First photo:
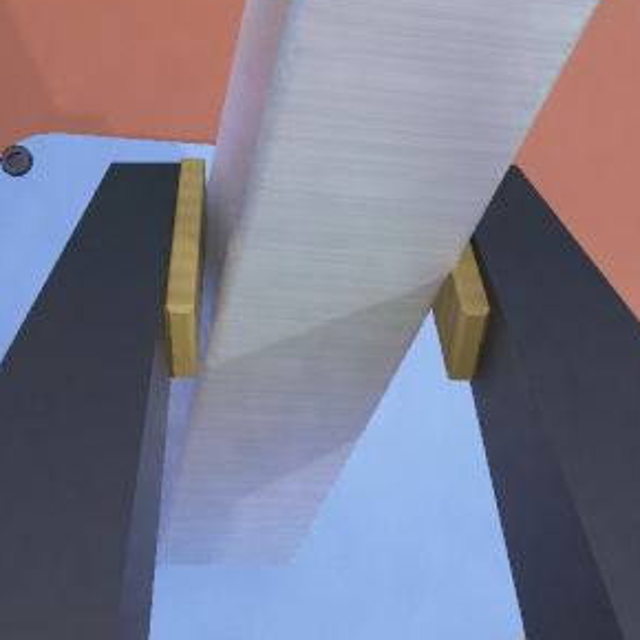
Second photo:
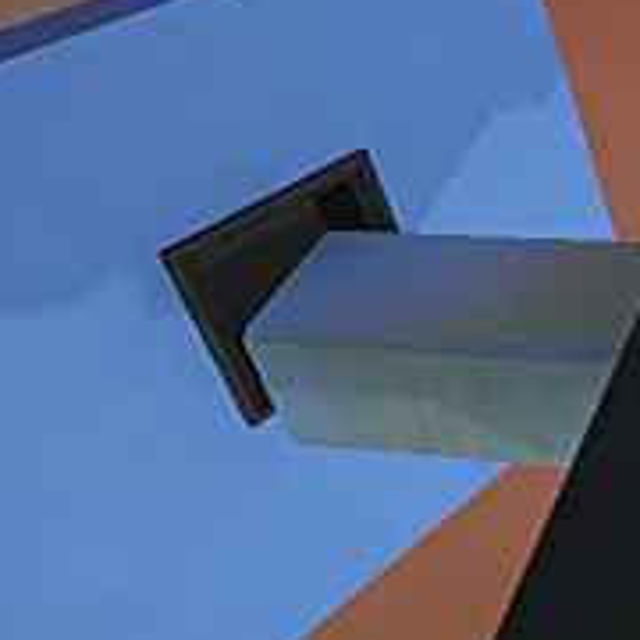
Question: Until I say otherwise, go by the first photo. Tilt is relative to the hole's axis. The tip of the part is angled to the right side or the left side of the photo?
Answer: It is angled to the left side.

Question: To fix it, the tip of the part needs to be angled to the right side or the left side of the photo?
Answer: It needs to be angled to the right side.

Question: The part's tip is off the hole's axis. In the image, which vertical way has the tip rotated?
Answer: Down

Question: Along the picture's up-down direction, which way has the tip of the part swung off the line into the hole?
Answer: Downward

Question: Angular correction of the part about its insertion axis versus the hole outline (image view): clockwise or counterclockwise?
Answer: clockwise

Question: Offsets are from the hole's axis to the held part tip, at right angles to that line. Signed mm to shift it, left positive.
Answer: 2.5 mm

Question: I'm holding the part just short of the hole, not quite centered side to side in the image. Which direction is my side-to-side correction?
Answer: Leftward.

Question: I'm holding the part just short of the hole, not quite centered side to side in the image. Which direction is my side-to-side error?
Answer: Rightward.

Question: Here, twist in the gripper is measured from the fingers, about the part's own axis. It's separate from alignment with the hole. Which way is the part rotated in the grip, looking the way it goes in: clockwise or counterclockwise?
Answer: counterclockwise

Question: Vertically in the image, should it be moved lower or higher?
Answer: Higher
